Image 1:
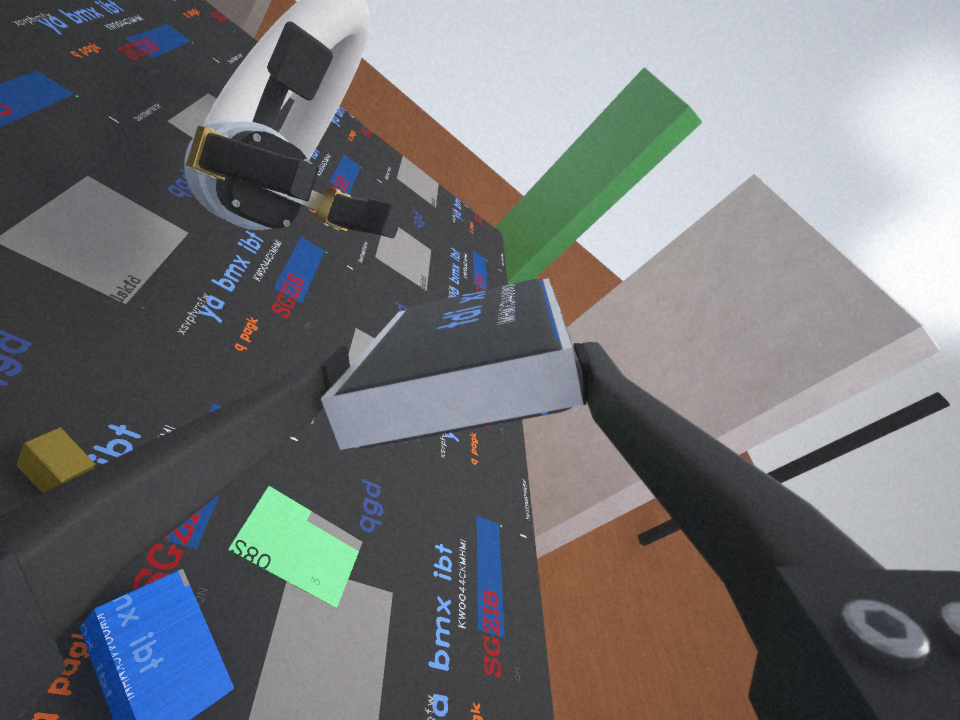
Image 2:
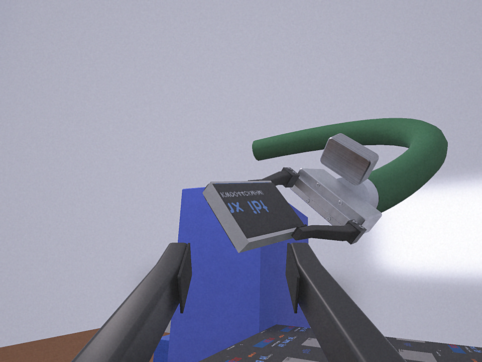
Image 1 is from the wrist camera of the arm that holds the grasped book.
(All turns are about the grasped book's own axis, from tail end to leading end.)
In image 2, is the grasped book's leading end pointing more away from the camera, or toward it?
toward
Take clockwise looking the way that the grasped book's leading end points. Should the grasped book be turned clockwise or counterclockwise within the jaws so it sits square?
clockwise
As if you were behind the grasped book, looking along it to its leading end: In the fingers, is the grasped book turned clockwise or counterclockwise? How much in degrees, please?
12 degrees counterclockwise
